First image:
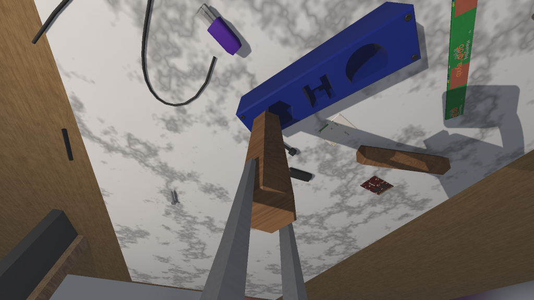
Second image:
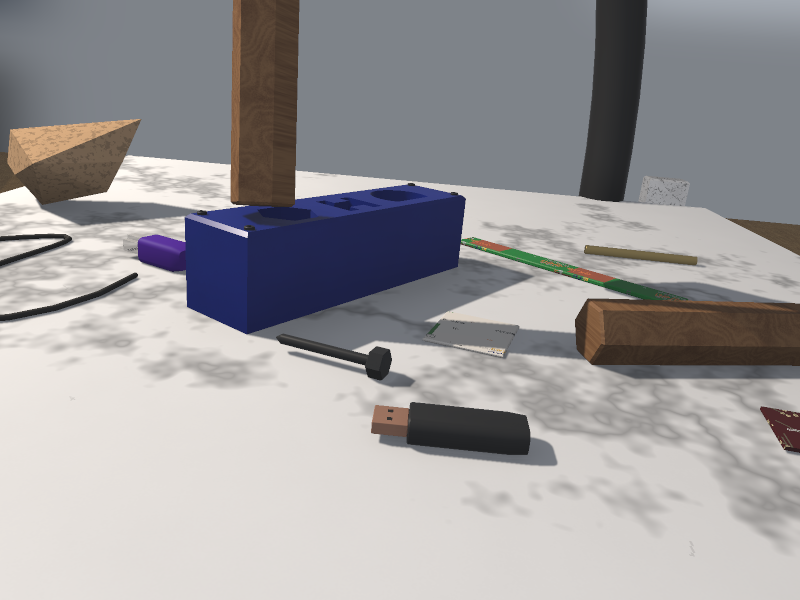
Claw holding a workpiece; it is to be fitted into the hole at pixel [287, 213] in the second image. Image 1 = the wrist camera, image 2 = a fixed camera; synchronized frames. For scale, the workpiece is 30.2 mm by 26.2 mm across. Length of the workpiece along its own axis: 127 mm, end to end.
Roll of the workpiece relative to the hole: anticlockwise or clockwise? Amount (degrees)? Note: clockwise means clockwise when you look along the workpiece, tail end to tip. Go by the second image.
5° anticlockwise
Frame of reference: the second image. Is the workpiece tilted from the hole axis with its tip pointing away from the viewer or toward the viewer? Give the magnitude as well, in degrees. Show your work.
If it were straight, the workpiece would be seen about 78° from end-on
It's seen about 92° from end-on
Its tail end leans 92 - 78 = 14° away from the viewer, so its tip points toward the viewer
Answer: 14° toward
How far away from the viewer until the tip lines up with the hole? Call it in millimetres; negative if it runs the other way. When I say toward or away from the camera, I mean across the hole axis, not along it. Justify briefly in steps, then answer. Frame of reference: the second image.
The second image: tip at [262, 205], hole at [287, 213]
The first image: tip at [267, 123], hole at [280, 113]
Let g be the gap along the axis, d the offset away from the second image's camera, and s the offset to the right in the second image
s ≈ -11.9 mm
In the second image it looks 2.9 mm out along the axis: 0.98 g + 0.22 d = 2.9
In the first image it looks 9.9 mm out along the axis: 0.49 g - 0.85 d + 0.19 s = 9.9
Solving: g = 5.5 mm, d = -11.2 mm
Answer: +11.2
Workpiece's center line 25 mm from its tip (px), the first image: [267, 132]
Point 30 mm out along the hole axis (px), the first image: [280, 129]
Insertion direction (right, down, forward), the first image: [0.03, -0.65, 0.76]
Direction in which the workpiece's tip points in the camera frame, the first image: [0.00, -0.45, 0.89]
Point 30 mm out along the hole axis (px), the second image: [289, 150]
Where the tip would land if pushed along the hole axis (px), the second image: [262, 217]
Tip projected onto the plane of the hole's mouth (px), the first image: [267, 121]
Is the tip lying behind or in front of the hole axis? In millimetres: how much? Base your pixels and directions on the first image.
9.1 mm behind
